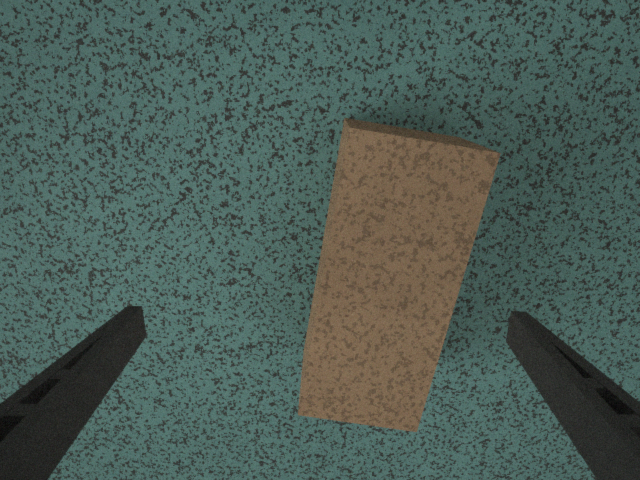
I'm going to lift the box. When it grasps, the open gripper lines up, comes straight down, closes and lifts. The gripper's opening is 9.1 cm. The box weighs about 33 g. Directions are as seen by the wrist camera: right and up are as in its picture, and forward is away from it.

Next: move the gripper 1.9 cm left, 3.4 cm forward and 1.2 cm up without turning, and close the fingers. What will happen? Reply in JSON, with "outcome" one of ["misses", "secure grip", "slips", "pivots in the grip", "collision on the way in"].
{"outcome": "collision on the way in"}

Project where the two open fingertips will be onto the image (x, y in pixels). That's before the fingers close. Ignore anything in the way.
[126, 266] and [403, 269]

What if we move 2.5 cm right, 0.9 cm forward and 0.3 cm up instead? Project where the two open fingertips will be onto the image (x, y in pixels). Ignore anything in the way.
[249, 304] and [587, 308]

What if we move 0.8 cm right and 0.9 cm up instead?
[175, 286] and [539, 291]
